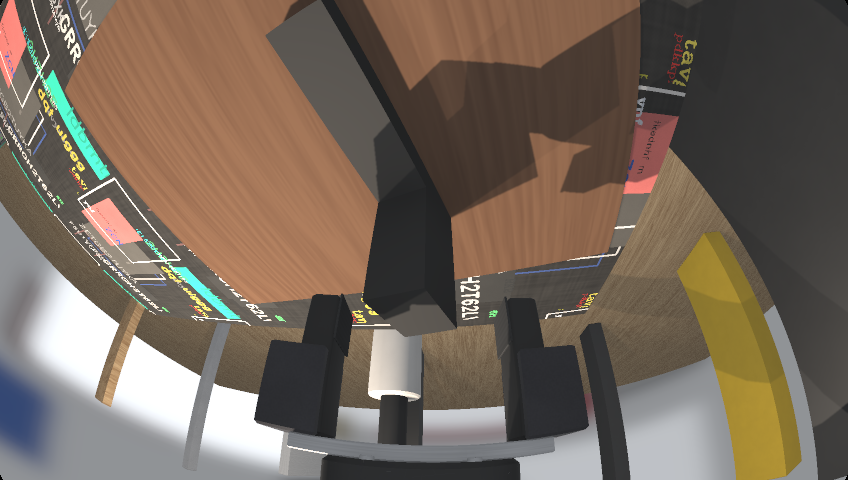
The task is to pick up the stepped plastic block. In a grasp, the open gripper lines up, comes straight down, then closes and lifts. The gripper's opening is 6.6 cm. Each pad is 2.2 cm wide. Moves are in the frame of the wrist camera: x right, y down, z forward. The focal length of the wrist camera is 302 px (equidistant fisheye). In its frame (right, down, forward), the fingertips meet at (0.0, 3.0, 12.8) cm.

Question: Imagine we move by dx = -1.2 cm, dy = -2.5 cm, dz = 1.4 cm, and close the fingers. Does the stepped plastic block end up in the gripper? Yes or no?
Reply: Yes

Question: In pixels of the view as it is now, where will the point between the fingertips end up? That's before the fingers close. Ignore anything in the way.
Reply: (399, 249)

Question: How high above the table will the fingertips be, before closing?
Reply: 3.4 cm
